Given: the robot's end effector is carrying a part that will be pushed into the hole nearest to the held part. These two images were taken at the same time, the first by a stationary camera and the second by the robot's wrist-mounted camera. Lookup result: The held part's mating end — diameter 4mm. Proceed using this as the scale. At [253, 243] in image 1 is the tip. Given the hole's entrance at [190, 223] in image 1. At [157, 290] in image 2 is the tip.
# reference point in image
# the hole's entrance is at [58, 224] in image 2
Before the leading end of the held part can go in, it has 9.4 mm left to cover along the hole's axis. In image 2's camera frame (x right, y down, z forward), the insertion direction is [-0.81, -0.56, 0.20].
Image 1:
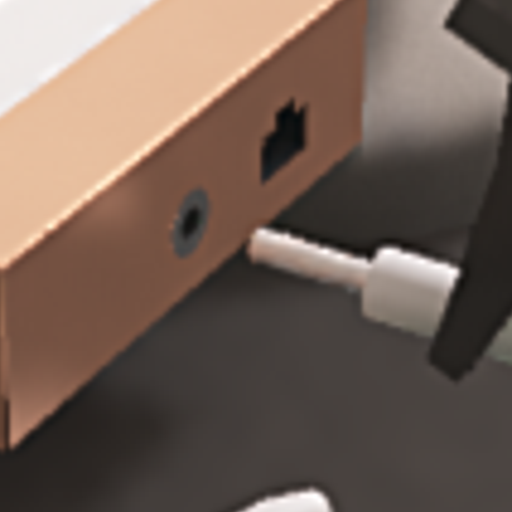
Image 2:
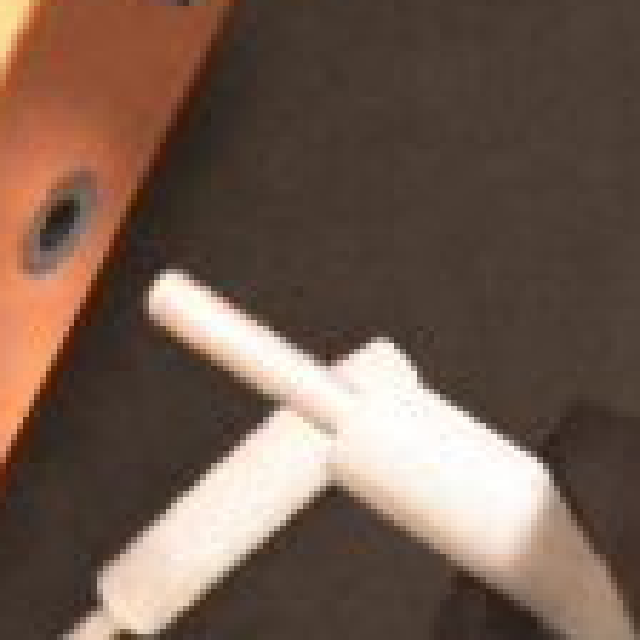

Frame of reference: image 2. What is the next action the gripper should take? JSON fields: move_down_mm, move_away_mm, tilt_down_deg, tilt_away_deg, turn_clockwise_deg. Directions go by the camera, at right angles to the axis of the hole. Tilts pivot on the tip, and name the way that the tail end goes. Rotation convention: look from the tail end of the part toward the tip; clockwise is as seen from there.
{"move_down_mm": -0.1, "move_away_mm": 0.0, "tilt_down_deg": 0, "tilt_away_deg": 0, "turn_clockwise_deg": 0}
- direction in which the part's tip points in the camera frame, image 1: [-0.85, -0.29, 0.44]
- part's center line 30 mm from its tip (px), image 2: [502, 515]
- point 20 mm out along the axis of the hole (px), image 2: [275, 365]
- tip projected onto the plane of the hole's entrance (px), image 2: [57, 225]
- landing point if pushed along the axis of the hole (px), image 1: [190, 223]
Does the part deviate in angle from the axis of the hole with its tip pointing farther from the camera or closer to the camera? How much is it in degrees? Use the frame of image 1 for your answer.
0.0°
